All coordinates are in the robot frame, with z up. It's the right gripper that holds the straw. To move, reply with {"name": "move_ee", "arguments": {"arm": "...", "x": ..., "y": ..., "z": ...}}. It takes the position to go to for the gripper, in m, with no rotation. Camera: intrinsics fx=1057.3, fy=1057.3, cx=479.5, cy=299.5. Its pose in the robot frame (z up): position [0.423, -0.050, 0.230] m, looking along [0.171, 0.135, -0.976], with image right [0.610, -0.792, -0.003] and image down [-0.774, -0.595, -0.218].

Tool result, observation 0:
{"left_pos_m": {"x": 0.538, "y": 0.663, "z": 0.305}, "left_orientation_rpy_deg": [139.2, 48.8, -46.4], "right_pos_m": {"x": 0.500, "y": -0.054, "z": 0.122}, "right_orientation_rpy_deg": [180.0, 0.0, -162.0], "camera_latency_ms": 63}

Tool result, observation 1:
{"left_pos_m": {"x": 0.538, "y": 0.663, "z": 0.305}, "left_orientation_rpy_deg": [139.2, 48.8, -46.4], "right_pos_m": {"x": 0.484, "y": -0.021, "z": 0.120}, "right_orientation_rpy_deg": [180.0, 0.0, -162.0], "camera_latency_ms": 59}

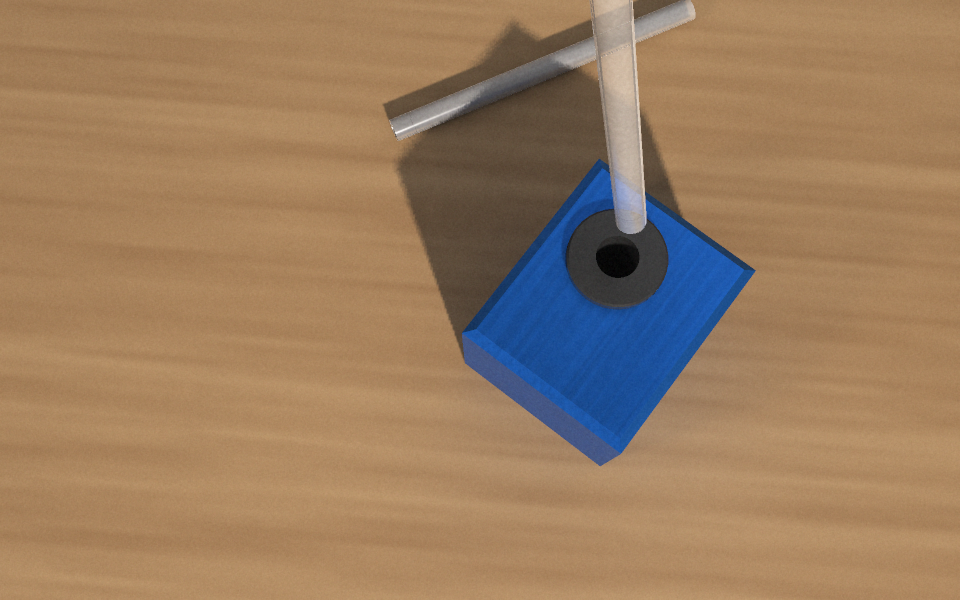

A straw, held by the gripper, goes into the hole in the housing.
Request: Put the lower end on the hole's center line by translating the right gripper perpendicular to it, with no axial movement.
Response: {"name": "move_ee", "arguments": {"arm": "right", "x": 0.483, "y": -0.022, "z": 0.120}}
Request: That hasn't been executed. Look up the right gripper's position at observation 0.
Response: {"x": 0.500, "y": -0.054, "z": 0.122}
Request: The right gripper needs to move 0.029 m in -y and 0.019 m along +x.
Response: {"name": "move_ee", "arguments": {"arm": "right", "x": 0.503, "y": -0.050, "z": 0.120}}
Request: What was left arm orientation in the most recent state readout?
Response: [139.2, 48.8, -46.4]
